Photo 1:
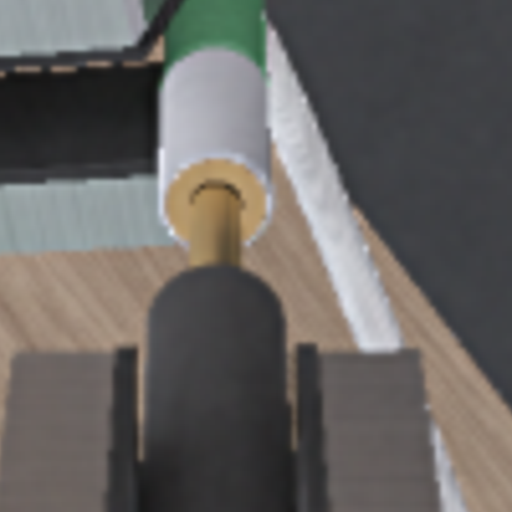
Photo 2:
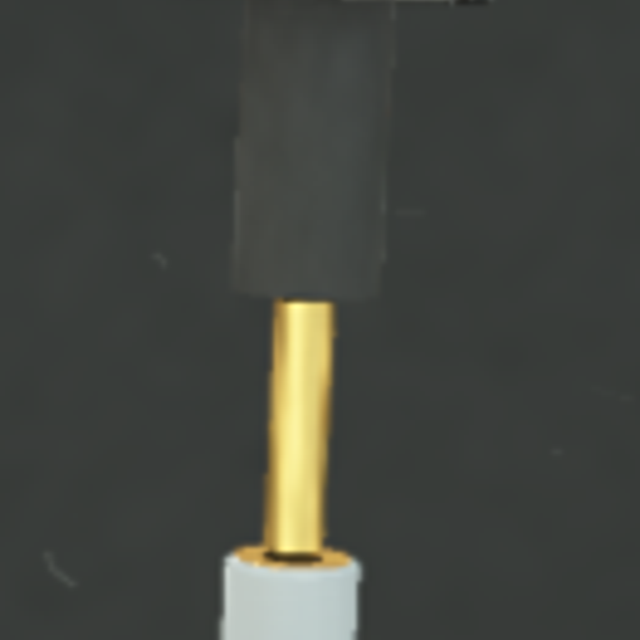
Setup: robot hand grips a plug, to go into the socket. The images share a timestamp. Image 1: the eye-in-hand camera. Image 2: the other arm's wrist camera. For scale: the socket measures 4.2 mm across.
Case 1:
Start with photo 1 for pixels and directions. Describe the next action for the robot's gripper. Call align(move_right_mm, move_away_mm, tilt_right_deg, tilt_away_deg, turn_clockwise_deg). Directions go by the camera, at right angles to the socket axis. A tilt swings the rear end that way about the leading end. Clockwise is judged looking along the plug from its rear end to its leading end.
align(0.0, 0.0, 0, 0, 0)
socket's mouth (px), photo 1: (215, 204)
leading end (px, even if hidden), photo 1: (215, 205)
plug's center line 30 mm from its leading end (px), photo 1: (216, 417)
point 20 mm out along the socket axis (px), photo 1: (216, 339)
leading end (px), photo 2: (293, 555)
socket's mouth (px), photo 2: (292, 557)
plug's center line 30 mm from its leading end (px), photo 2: (314, 113)
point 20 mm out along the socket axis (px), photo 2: (307, 264)
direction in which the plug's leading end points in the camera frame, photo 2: [-0.05, 1.00, 0.08]
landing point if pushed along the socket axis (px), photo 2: (293, 557)
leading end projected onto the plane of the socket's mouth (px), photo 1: (215, 204)
